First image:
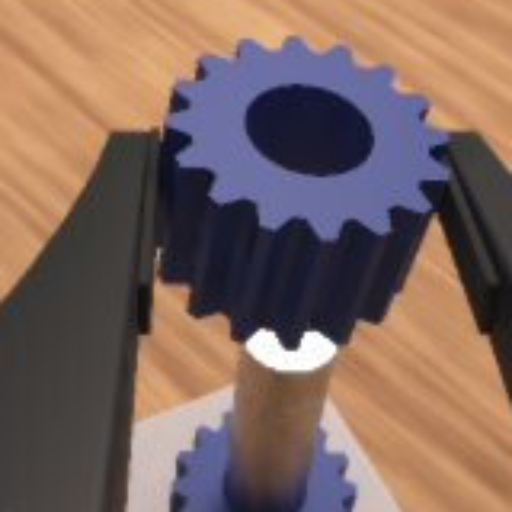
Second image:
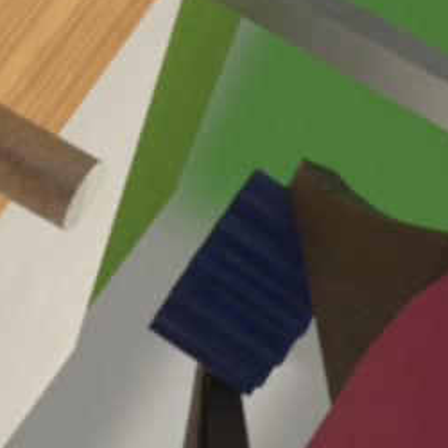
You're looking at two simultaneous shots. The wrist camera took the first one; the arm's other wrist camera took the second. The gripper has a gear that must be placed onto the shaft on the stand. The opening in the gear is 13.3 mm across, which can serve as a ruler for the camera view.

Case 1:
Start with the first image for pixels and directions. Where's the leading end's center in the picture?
(277, 244)
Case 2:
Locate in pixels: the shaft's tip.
(290, 329)
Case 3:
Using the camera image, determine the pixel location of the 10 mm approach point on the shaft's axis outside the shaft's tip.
(298, 280)
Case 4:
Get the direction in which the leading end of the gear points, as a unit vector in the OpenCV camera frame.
[-0.13, 0.68, 0.73]
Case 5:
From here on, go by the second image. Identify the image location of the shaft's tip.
(84, 197)
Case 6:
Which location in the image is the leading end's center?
(202, 249)
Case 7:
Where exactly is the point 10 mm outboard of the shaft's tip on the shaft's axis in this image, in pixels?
(139, 228)
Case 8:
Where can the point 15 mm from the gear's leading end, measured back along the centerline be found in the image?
(283, 305)
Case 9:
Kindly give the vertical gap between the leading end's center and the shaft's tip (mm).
20.7 mm
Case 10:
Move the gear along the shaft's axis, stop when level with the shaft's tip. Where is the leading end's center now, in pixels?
(84, 182)
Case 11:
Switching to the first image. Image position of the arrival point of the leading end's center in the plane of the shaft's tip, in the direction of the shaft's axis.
(262, 350)
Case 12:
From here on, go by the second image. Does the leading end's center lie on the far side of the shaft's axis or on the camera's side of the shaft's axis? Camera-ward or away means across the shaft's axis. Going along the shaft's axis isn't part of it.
Camera's side
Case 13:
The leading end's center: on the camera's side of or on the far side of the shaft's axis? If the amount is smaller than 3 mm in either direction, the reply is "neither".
Camera's side
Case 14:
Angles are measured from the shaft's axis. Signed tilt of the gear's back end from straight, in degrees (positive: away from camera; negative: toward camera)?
+2°
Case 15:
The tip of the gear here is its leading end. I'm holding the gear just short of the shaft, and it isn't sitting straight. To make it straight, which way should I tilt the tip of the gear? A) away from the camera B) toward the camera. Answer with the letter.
A
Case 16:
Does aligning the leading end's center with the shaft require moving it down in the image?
Yes
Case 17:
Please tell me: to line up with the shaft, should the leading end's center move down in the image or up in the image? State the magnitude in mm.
Down, 2.0 mm
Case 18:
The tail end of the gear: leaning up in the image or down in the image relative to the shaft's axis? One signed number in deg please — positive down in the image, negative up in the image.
5
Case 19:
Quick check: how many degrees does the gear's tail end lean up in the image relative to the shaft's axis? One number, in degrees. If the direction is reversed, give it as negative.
-5
